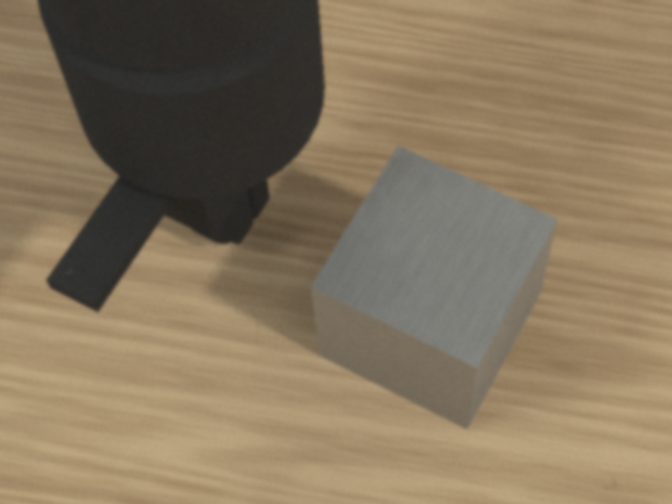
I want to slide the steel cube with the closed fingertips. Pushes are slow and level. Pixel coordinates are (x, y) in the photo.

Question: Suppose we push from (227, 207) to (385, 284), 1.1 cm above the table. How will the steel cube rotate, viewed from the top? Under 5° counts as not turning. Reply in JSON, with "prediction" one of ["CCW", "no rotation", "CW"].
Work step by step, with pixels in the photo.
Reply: In the photo, it goes mostly right.
The center of mass is at (433, 290). Projected to the push's height, it's at (432, 309).
The push's line passes through the center of mass.
Pushing right, through the center of mass, slides it with almost no turn.
Answer: {"prediction": "no rotation"}
